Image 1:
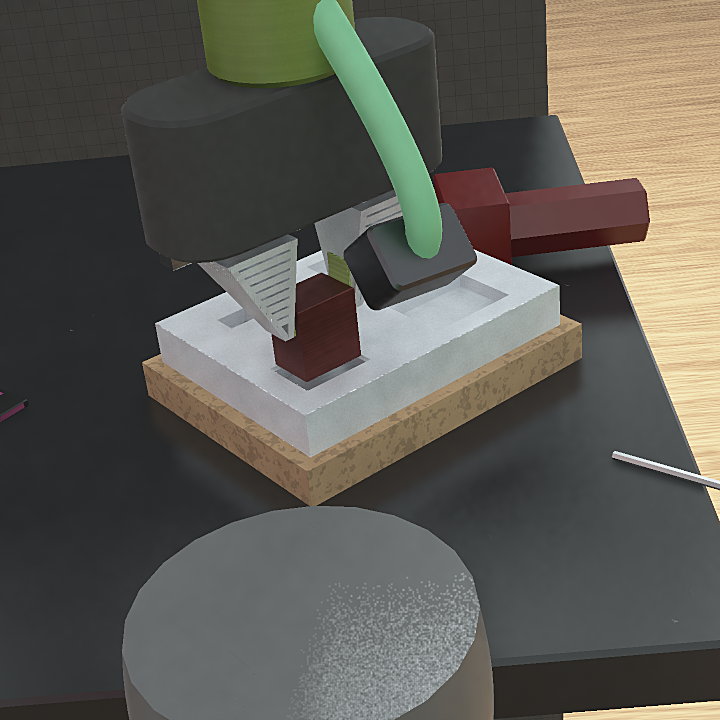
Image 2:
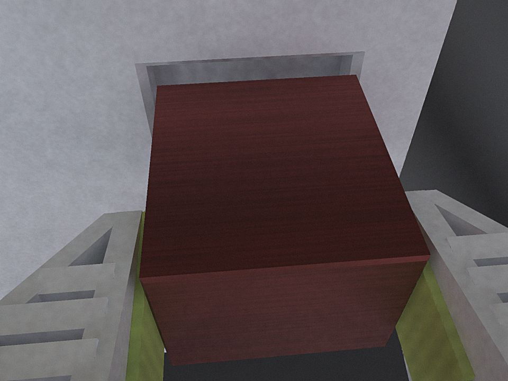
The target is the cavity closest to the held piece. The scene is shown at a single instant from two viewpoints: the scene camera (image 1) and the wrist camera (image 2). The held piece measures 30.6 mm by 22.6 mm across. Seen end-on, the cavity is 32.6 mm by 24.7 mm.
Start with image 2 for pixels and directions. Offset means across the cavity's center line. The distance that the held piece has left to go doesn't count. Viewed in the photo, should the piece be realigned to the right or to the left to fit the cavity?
Left
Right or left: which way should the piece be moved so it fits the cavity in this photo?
left
